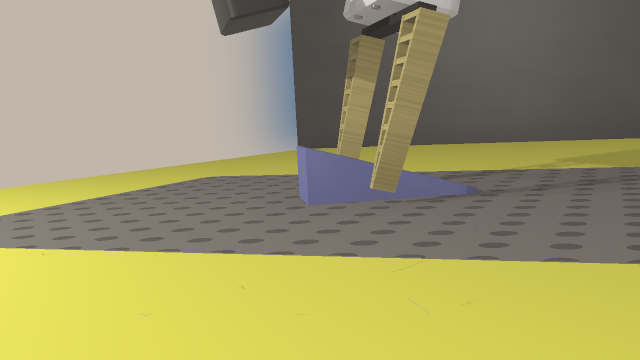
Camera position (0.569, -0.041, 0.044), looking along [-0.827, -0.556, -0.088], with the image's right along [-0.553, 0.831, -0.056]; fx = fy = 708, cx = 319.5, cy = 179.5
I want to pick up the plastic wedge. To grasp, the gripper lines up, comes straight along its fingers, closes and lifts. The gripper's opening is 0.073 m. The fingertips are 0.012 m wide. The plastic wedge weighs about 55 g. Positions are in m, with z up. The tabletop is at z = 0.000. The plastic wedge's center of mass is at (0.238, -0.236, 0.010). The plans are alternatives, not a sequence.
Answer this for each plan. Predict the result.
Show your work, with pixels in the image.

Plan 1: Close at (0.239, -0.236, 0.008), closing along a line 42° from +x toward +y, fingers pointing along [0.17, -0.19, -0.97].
Open fingertips: (348, 177) and (376, 189)
Their height above the table: 0.008 m
Way in: clear.
The fingers overlap it by 0.012 m from their tips.
Width at the pads: 0.041 m
Once gripped, the pads press on it head-on.
Weight: about 55 g
Center of mass: (362, 178)
The pads can hold that.
Answer: It's held firmly, and lifts cleanly.

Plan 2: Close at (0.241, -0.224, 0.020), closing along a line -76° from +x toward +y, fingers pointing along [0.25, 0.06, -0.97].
Open fingertips: (313, 162) and (447, 157)
Their height above the table: 0.020 m
Way in: a finger hits the plastic wedge at (310, 148).
Answer: A finger hits the plastic wedge on the way in.

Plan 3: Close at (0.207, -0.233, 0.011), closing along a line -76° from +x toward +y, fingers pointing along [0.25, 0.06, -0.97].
Open fingertips: (333, 172) and (456, 169)
Their height above the table: 0.011 m
Way in: clear.
The fingers overlap it by 0.003 m from their tips.
They meet a corner or a slope.
That's too steep for friction to hold.
Answer: It slips out as the fingers close.
